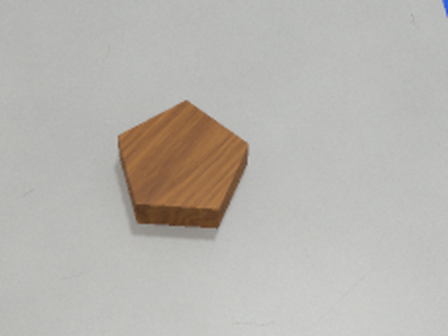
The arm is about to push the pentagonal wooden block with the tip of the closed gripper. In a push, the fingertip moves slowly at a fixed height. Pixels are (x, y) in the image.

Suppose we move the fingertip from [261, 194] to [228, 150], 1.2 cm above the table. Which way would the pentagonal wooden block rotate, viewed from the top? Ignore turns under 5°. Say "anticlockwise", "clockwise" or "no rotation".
anticlockwise
